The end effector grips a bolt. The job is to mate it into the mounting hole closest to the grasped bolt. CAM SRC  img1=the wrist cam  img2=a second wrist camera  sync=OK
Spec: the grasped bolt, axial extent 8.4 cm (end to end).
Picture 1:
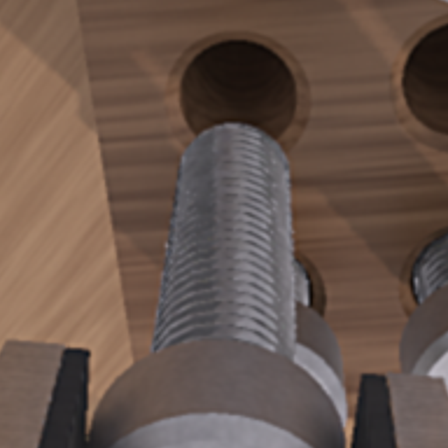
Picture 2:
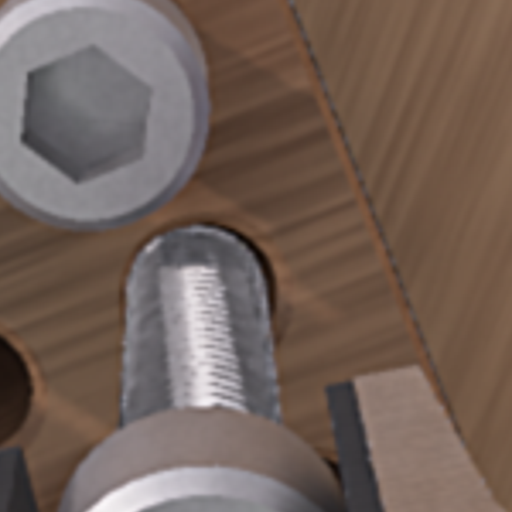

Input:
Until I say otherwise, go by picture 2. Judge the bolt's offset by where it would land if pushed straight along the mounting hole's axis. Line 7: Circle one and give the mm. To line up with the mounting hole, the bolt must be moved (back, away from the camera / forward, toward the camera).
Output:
Back, away from the camera, 6 mm

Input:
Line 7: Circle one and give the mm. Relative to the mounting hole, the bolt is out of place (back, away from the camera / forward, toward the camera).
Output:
Forward, toward the camera, 6 mm

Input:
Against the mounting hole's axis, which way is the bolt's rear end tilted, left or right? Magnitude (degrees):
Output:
0.0 degrees

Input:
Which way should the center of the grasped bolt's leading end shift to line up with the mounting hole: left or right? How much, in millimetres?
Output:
1 mm right

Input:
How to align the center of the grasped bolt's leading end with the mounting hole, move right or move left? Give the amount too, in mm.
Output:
1 mm right
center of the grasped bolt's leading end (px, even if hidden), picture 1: (234, 174)
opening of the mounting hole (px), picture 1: (237, 102)
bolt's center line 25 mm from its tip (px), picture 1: (229, 252)
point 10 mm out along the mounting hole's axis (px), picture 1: (236, 126)
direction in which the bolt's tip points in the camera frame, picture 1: [-0.01, -0.49, 0.87]
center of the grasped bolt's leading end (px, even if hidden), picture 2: (196, 290)
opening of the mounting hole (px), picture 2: (206, 297)
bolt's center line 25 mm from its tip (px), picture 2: (198, 364)
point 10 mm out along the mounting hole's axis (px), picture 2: (208, 324)
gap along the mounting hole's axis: 14 mm
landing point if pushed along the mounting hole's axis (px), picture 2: (195, 254)
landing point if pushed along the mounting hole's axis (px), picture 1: (236, 138)

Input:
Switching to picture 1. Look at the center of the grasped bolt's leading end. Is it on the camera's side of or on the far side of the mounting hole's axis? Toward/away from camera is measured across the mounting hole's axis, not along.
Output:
far side

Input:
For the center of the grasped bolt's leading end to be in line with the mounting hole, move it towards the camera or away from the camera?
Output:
towards
